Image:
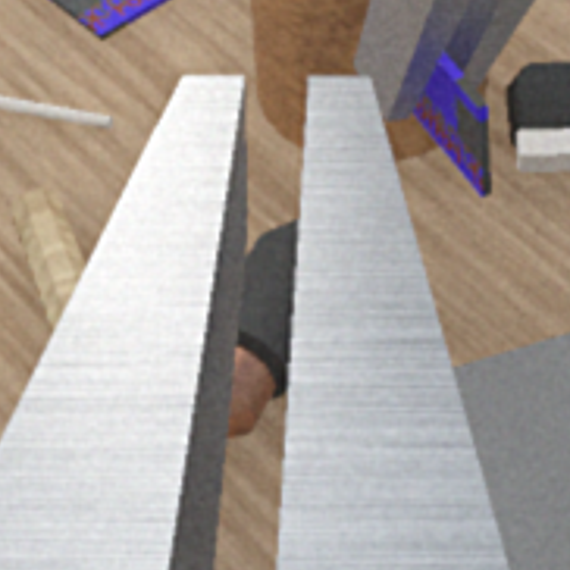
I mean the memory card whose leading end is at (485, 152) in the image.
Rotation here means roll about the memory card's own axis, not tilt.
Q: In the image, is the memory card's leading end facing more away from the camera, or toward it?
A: Toward
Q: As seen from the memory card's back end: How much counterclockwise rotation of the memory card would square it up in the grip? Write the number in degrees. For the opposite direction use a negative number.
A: 18.8
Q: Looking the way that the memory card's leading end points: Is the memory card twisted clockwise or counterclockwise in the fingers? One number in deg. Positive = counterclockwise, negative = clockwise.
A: -18.8
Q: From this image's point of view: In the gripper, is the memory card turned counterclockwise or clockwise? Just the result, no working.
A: Counterclockwise
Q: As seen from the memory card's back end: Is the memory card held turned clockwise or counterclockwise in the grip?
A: Clockwise
